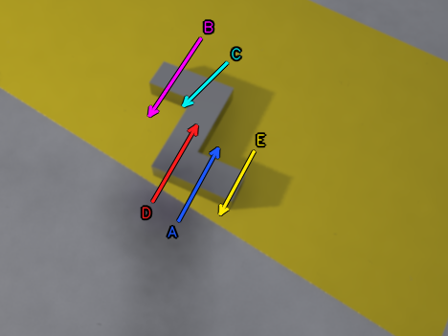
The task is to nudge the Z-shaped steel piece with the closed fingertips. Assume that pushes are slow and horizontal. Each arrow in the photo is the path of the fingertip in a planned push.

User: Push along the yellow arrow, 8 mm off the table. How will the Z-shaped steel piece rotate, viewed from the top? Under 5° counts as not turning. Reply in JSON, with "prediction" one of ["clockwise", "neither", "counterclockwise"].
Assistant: {"prediction": "clockwise"}

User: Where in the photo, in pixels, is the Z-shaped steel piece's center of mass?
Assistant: (194, 130)

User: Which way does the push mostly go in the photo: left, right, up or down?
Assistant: down
